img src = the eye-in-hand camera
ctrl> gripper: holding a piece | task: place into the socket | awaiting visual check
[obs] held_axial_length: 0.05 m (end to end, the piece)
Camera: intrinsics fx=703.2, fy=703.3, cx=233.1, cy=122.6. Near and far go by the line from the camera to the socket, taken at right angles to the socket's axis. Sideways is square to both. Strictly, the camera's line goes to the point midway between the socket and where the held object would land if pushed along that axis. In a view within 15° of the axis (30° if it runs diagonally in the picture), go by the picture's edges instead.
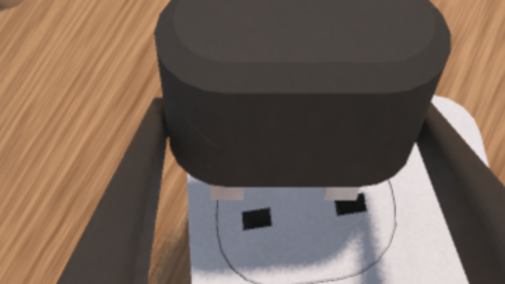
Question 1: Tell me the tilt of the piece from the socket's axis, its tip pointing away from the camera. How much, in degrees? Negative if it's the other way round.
-2
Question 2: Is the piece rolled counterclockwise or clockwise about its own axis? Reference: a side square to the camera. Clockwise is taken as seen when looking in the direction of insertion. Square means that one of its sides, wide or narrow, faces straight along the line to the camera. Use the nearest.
Counterclockwise
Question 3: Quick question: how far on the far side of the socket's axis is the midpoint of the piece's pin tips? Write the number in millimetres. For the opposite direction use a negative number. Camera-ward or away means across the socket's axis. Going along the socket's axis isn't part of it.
-4
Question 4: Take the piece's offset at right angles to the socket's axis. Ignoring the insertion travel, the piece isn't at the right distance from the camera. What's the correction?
Move it farther from the camera.
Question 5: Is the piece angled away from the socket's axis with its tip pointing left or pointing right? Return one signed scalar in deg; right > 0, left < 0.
-17
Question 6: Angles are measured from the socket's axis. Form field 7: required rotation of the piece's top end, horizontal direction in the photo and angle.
Left, 17°
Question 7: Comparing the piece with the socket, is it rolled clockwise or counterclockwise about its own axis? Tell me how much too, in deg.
Clockwise, 3 degrees
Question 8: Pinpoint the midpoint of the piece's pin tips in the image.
(283, 192)
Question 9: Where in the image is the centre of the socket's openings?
(302, 211)
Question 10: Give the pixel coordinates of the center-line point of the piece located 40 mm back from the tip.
(298, 63)
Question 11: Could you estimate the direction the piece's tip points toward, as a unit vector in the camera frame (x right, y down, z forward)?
[0.00, 0.57, 0.82]
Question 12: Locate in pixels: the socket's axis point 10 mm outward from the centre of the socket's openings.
(295, 197)
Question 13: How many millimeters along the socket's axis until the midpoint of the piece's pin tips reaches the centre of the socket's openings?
25 mm
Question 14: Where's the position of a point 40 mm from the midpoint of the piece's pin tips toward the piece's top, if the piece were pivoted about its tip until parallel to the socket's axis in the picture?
(231, 102)
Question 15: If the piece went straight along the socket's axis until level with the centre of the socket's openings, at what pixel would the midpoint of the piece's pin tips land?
(303, 227)
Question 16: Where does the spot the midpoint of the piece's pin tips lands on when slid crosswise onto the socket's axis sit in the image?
(282, 173)
